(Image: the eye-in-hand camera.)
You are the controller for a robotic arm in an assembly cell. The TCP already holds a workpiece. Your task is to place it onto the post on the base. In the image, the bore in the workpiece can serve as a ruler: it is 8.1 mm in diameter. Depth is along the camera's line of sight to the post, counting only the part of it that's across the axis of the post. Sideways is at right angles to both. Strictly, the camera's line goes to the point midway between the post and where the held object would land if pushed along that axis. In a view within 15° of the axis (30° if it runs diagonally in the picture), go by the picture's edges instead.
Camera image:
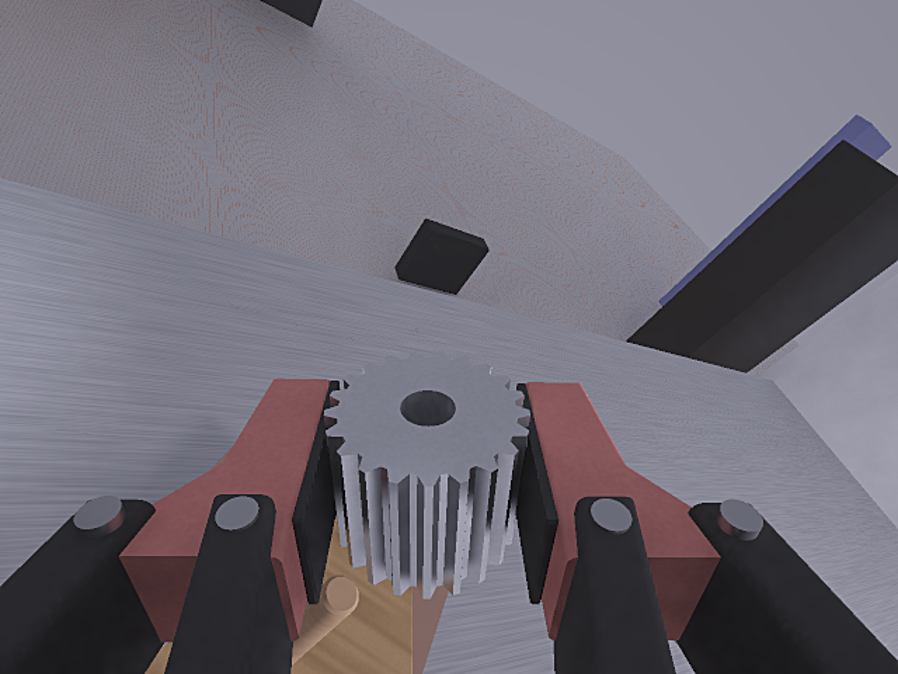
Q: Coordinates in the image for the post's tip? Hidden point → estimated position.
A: (341, 593)
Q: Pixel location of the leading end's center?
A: (426, 515)
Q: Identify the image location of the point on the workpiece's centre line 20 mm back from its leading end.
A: (427, 426)
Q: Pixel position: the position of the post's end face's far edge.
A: (352, 583)
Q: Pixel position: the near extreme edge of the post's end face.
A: (330, 604)
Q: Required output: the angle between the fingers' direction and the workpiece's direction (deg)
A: 90°
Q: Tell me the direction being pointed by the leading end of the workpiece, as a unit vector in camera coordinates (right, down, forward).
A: [-0.03, 0.84, 0.54]
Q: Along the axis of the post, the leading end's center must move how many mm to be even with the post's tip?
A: 27.3 mm
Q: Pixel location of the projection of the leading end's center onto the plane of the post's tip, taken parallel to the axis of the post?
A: (358, 579)
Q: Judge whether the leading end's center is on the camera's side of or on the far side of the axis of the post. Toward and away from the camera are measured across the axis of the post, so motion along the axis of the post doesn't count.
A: far side
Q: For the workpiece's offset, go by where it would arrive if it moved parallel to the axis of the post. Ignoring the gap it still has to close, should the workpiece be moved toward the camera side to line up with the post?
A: Yes
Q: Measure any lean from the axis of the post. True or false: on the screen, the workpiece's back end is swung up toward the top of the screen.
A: True
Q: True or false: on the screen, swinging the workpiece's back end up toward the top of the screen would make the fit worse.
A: True
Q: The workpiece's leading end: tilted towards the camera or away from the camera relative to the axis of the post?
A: away
